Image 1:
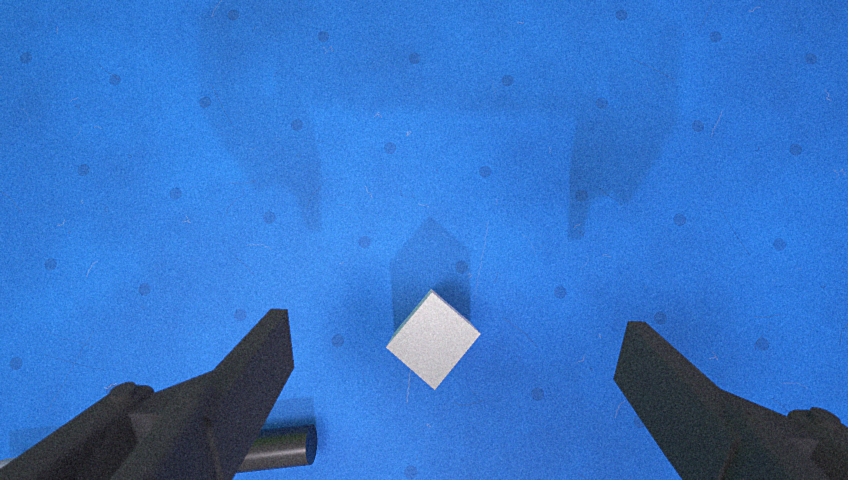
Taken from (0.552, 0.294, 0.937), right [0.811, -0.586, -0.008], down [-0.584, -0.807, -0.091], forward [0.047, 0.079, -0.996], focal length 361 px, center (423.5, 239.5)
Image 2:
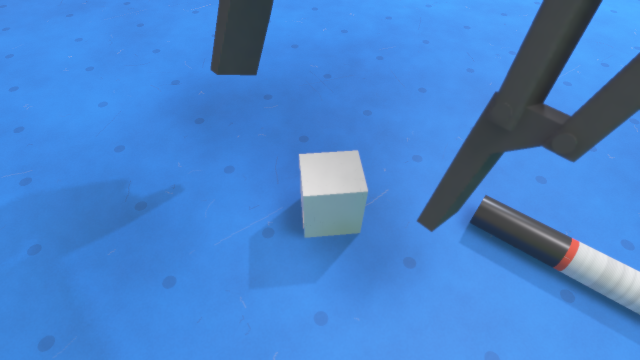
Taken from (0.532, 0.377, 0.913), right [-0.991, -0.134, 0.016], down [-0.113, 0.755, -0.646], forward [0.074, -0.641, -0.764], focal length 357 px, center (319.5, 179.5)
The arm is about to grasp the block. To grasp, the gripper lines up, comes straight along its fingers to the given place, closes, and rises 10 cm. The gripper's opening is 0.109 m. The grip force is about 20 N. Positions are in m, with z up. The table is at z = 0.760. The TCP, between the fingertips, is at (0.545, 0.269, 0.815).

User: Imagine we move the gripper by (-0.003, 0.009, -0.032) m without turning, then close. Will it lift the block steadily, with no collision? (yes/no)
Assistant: yes

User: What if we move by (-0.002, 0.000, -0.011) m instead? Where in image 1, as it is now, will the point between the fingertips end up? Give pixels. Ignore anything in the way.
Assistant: (447, 342)

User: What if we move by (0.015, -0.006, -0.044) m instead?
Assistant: (481, 316)

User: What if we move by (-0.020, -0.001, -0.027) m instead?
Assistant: (411, 364)

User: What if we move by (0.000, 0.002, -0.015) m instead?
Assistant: (449, 333)
